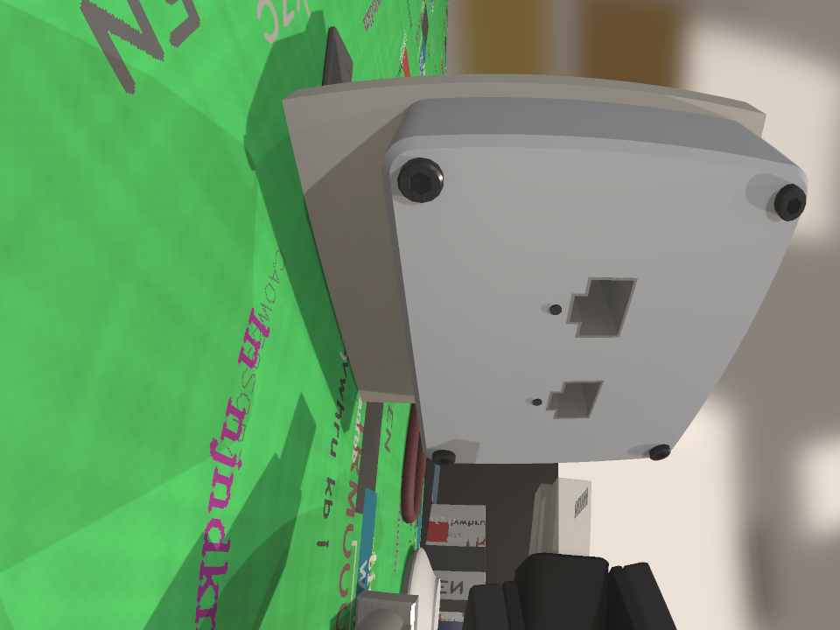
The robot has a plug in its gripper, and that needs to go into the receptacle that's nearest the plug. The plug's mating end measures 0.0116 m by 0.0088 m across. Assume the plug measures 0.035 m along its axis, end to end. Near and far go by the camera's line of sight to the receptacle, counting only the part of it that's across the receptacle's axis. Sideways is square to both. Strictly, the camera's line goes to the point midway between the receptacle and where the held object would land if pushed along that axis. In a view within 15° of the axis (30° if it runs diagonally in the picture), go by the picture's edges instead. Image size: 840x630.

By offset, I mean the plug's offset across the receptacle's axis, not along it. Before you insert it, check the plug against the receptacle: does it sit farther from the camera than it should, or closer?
Farther
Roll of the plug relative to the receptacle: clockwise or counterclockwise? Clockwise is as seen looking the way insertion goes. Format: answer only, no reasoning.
clockwise
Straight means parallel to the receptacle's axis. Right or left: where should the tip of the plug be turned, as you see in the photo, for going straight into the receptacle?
left
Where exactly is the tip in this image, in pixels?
[565, 491]
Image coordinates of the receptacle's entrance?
[577, 400]
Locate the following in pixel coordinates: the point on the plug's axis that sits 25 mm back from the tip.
[555, 618]
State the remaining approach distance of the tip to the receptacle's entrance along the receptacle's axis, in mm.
18.3 mm
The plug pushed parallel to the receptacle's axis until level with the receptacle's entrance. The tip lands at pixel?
[557, 413]
